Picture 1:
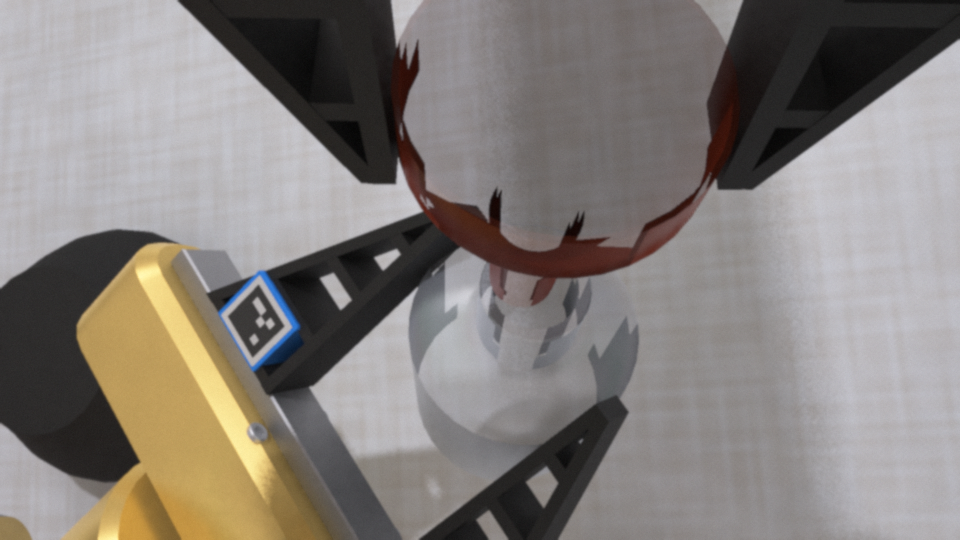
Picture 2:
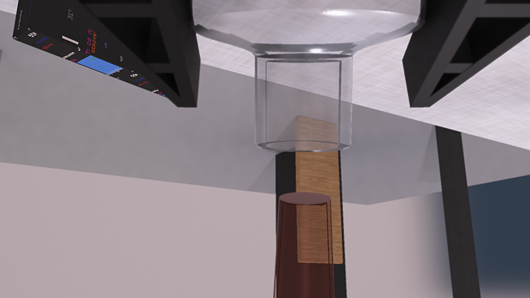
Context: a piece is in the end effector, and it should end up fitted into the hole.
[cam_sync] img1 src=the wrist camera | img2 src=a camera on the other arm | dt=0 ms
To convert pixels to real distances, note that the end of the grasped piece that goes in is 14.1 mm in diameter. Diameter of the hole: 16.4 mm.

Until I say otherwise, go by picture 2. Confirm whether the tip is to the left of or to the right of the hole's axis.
right

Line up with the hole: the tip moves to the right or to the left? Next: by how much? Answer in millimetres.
left, 1 mm

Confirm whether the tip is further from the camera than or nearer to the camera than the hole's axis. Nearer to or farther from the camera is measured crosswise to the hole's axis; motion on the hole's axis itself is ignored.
nearer

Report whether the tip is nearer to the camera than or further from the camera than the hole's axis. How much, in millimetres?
nearer, 4 mm
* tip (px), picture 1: (521, 276)
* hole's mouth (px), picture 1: (535, 287)
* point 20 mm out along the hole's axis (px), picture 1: (547, 245)
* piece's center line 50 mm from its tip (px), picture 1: (555, 128)
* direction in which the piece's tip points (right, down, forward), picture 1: [-0.04, 0.37, 0.93]
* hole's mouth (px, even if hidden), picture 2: (302, 145)
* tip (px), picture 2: (304, 197)
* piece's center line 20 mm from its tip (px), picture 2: (303, 285)
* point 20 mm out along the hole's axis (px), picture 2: (301, 232)
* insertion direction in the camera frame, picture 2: [0.00, -0.99, -0.14]
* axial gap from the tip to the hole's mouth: 11 mm
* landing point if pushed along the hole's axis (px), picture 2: (305, 148)
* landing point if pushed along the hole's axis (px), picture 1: (516, 297)

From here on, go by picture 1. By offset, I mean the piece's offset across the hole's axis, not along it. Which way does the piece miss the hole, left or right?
left

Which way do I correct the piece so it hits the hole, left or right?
right
